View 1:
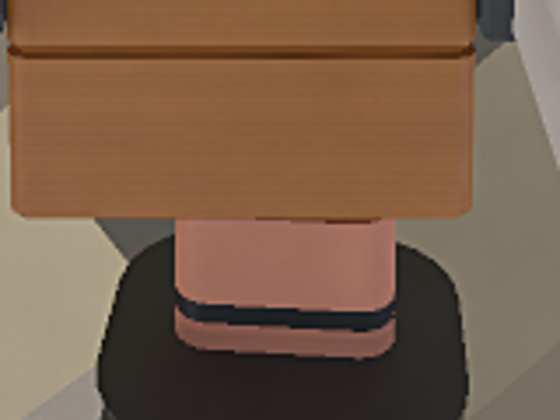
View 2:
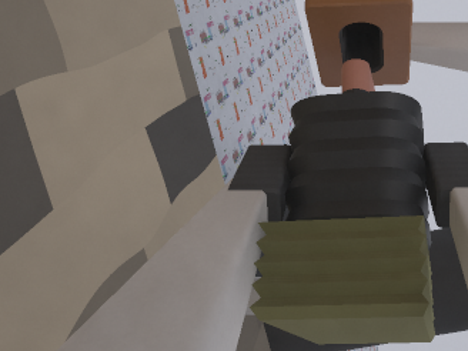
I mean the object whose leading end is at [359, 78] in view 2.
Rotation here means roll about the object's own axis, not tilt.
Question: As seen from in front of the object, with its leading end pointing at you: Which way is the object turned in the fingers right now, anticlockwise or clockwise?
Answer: clockwise
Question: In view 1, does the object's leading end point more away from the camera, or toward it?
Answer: toward
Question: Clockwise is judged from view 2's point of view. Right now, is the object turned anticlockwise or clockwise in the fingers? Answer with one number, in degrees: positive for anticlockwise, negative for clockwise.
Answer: 8
